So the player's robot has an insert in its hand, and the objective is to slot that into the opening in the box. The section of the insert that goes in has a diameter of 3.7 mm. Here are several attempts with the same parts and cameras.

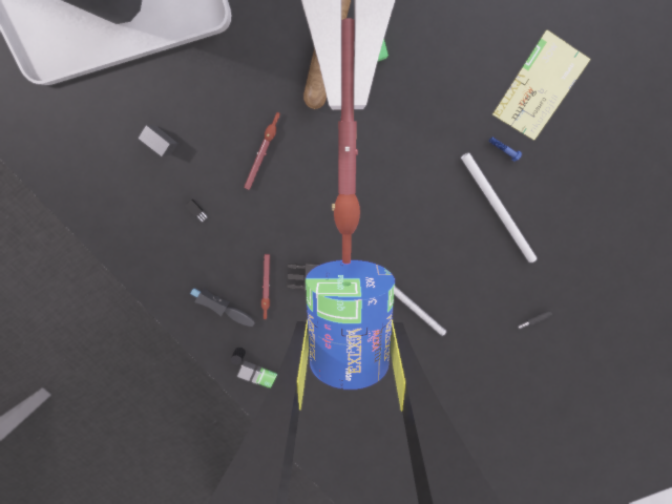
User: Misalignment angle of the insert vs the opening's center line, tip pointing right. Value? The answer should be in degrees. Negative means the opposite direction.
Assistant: 0

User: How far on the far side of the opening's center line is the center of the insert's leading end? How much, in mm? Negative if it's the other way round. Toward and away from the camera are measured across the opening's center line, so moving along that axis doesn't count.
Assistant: 0.0

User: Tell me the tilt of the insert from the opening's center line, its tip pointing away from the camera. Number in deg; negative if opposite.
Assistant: 0

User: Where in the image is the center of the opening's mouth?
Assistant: x=346, y=283

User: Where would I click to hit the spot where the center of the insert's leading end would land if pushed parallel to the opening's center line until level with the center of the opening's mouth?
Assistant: x=346, y=283

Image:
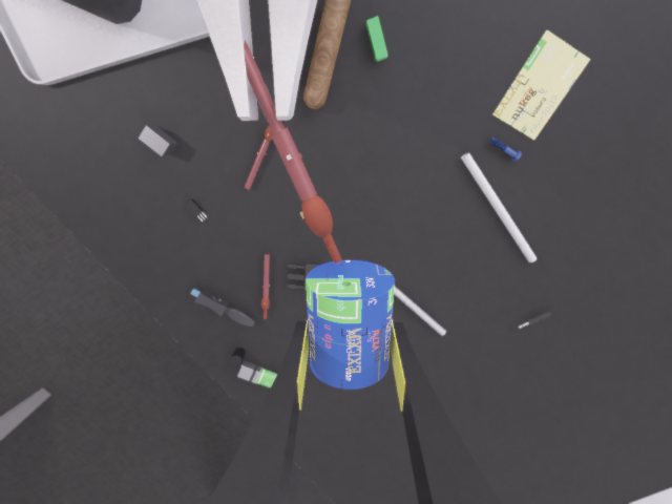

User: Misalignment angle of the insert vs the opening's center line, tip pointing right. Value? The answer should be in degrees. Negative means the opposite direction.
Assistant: +22

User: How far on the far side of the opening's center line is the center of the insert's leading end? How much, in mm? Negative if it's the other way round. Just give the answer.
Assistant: -0.9

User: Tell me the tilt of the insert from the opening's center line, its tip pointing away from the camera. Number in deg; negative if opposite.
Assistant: +2

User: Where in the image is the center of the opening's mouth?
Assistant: x=346, y=283

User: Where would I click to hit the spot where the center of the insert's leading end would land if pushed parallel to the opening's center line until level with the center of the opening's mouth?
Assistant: x=338, y=284

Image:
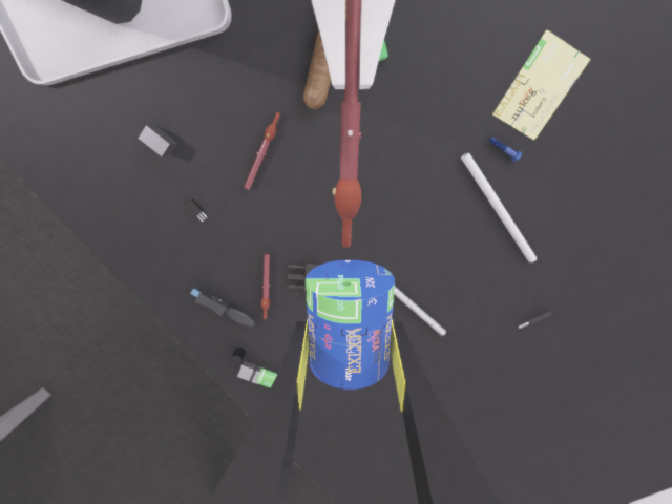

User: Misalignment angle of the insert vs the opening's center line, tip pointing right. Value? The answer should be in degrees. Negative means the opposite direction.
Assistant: -1

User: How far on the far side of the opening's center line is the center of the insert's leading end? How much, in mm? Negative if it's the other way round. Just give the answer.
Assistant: +2.6

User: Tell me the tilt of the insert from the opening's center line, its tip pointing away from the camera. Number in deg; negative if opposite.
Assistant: +9

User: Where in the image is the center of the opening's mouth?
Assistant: x=346, y=283

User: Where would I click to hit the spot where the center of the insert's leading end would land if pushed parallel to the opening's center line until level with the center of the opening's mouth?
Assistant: x=346, y=281

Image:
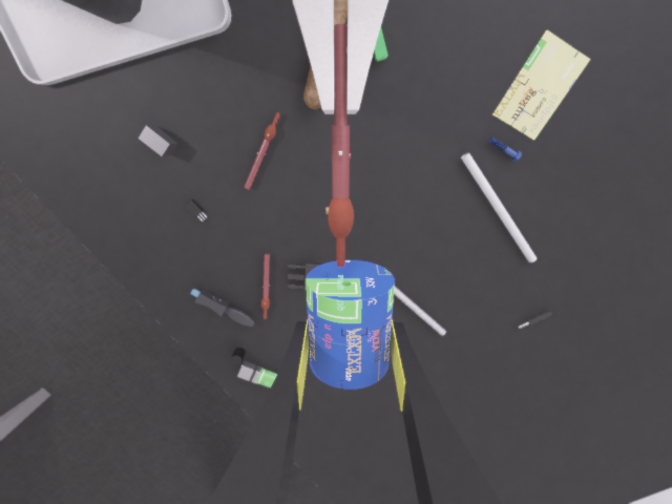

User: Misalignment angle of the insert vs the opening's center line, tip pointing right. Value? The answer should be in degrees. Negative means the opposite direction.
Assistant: 0

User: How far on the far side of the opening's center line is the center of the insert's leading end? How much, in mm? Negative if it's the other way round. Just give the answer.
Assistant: 0.0

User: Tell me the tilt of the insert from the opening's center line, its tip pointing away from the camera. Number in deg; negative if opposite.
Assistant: 0

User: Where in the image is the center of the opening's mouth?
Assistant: x=346, y=283

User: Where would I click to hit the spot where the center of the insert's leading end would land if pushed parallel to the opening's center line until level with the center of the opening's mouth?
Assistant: x=340, y=283
